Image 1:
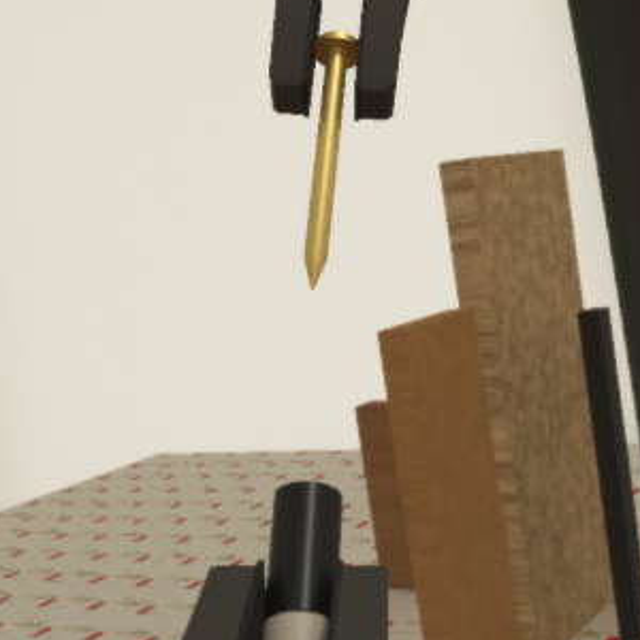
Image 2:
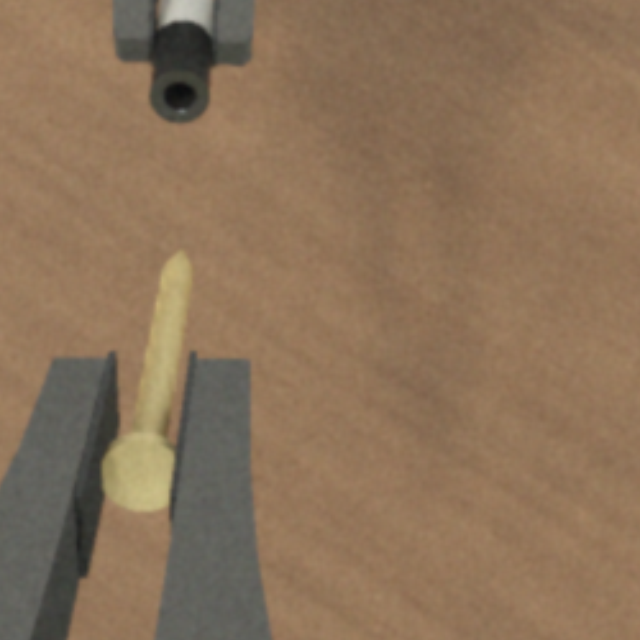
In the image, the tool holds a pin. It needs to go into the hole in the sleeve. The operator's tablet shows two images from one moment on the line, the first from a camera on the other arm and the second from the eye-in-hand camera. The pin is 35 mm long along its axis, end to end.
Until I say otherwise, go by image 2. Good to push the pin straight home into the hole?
Not yet. Tilt the pin's rear end 3° right and 7° away from the camera, pivoting on its leading end. Shift the pin 1 mm left and 2 mm towards the camera. Then slide it straight in.
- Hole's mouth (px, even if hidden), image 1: (308, 497)
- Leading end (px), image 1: (312, 288)
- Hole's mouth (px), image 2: (179, 97)
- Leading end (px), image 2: (181, 251)
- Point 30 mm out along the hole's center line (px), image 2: (167, 252)
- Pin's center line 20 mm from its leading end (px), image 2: (161, 363)
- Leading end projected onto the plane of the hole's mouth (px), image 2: (190, 110)
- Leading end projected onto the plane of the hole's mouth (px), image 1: (297, 505)
